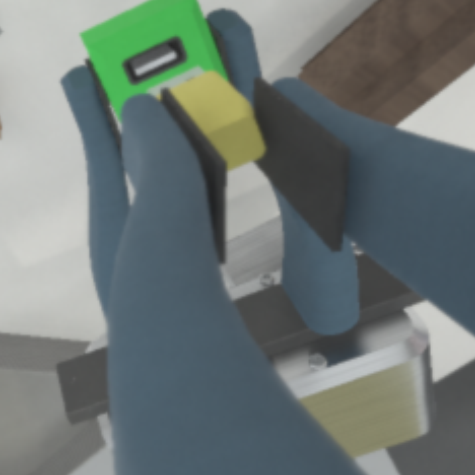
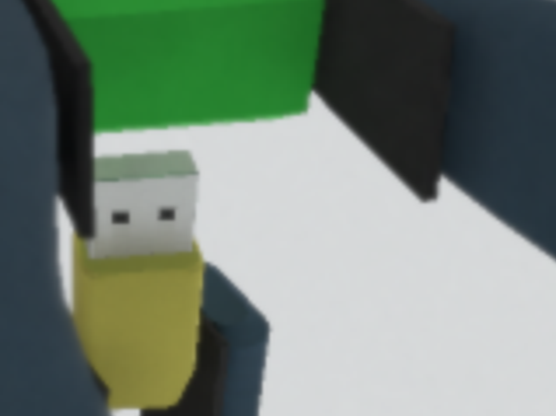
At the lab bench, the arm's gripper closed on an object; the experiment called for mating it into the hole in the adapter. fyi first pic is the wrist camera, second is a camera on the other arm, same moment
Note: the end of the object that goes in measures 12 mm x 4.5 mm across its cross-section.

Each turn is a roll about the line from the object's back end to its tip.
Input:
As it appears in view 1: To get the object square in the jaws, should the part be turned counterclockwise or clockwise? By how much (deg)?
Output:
clockwise, 20 deg

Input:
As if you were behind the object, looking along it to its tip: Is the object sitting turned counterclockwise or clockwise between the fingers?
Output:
counterclockwise
